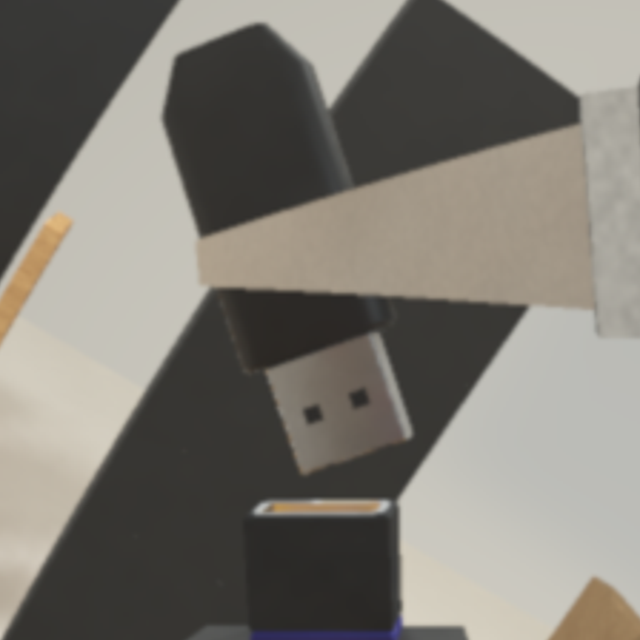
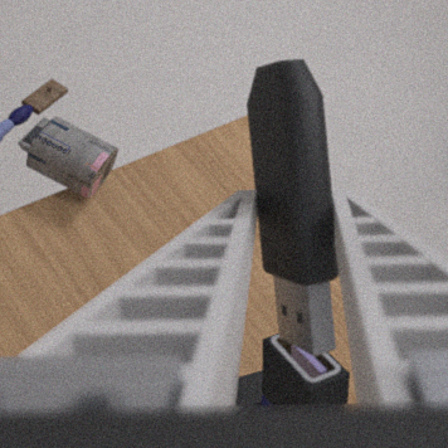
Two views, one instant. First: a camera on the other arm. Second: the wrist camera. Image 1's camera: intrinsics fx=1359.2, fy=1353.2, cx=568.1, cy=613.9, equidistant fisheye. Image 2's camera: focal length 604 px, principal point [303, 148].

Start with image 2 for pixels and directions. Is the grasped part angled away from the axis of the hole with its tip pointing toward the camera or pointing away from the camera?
Toward
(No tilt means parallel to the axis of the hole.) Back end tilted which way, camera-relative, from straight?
Away from the camera.
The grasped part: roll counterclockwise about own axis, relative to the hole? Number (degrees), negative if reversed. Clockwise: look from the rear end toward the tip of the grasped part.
-2
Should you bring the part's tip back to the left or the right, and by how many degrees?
The left, 8°
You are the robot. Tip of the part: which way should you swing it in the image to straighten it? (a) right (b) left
b
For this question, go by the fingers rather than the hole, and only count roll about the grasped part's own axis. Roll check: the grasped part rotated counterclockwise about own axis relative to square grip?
Yes
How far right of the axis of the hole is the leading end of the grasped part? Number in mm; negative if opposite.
0.3
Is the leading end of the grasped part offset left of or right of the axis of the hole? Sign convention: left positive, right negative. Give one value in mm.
-0.3
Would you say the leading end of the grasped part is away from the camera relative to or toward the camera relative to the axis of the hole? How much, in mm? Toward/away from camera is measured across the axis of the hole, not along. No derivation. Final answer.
Toward, 5.4 mm
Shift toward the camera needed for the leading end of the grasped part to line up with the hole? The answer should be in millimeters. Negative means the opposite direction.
-5.4
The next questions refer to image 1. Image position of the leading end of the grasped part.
[357, 455]
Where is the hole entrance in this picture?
[322, 507]
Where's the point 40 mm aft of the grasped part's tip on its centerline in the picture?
[241, 105]
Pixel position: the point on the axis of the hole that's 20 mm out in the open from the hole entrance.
[316, 325]
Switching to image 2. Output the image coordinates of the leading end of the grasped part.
[306, 343]
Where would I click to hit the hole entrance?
[304, 353]
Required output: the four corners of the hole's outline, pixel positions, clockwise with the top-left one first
[274, 339], [298, 330], [337, 369], [312, 379]
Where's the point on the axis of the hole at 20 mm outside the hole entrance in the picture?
[308, 256]
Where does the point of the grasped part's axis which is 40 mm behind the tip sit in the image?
[283, 109]
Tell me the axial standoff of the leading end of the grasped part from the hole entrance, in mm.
6.2 mm
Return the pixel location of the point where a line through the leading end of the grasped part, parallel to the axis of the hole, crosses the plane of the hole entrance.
[305, 373]
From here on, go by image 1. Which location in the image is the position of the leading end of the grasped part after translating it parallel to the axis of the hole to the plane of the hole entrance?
[359, 512]
